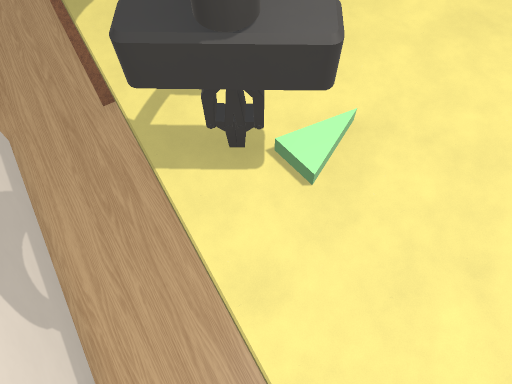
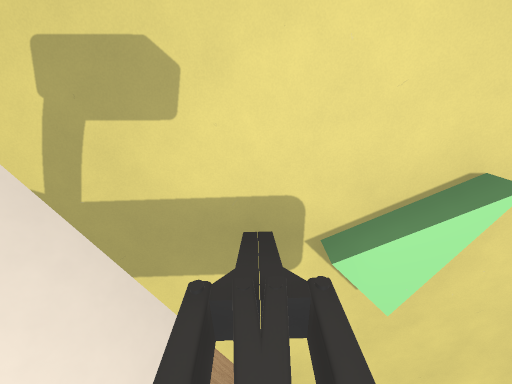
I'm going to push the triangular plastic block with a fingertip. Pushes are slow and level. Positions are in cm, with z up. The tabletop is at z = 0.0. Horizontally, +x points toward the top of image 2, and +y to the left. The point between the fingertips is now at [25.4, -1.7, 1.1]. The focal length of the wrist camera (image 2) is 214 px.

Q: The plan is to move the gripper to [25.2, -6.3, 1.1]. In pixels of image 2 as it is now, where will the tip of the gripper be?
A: [350, 251]

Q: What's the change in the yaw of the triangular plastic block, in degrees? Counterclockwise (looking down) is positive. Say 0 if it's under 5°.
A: 0
